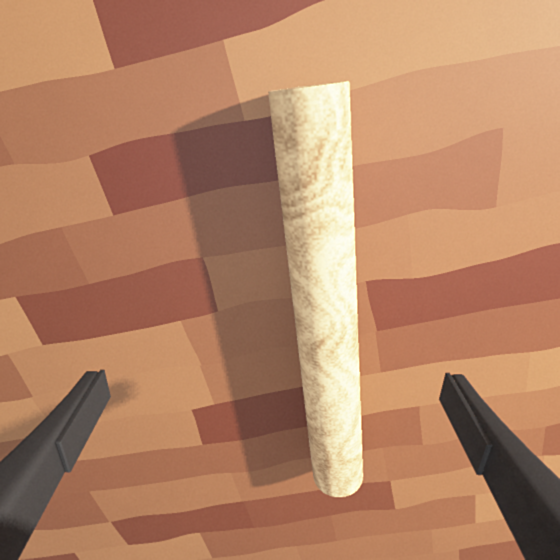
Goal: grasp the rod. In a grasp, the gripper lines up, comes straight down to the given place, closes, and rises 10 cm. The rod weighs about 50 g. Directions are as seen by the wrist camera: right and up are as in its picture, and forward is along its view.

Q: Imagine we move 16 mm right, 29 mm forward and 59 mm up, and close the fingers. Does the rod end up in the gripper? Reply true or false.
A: true

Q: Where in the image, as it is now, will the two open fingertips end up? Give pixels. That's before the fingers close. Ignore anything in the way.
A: [191, 187] and [452, 190]

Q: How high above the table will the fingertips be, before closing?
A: 12 mm

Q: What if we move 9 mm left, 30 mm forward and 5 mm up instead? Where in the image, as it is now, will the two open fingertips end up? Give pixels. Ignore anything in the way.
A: [119, 346] and [379, 348]

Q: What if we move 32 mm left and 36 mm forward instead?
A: [61, 356] and [311, 359]

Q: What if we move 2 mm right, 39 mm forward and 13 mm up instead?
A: [159, 320] and [404, 322]

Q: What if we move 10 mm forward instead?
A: [121, 374] and [427, 377]
